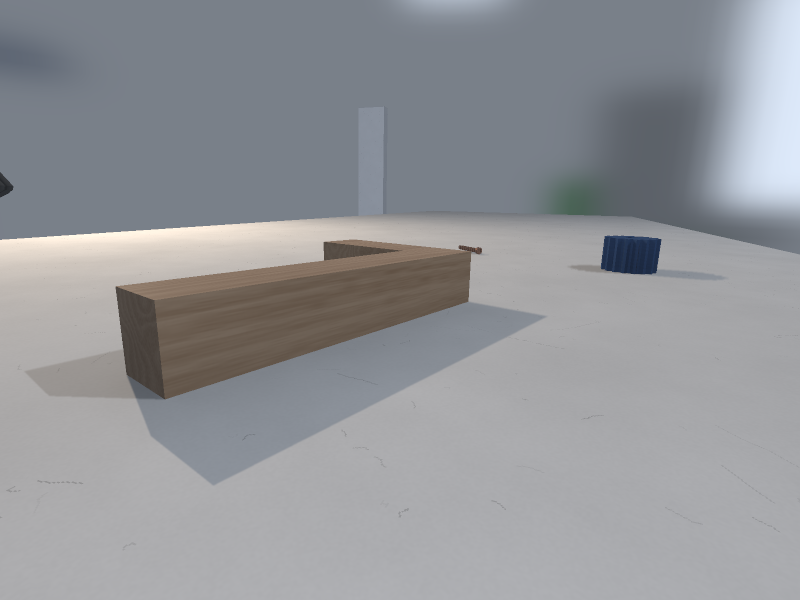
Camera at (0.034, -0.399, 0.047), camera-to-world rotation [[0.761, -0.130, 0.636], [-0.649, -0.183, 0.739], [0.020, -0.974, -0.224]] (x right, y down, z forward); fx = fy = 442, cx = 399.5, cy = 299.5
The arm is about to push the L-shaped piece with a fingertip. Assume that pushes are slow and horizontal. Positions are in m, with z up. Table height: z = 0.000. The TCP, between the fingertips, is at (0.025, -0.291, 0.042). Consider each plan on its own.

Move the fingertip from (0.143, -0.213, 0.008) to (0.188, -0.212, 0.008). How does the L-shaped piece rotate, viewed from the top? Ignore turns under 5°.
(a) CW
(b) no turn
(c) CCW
a

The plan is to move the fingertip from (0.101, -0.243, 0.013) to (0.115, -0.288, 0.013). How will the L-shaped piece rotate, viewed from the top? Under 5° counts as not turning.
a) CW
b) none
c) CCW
c

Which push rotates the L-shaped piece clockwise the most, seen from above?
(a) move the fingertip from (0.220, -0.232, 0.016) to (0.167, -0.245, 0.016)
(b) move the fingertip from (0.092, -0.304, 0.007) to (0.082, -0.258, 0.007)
(b)

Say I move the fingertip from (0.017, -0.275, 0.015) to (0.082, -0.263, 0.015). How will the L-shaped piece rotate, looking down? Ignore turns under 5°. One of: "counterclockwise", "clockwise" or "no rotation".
no rotation

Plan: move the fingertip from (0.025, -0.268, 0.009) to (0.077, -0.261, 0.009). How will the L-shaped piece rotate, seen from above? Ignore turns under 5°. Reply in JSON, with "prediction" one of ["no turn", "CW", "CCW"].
{"prediction": "no turn"}
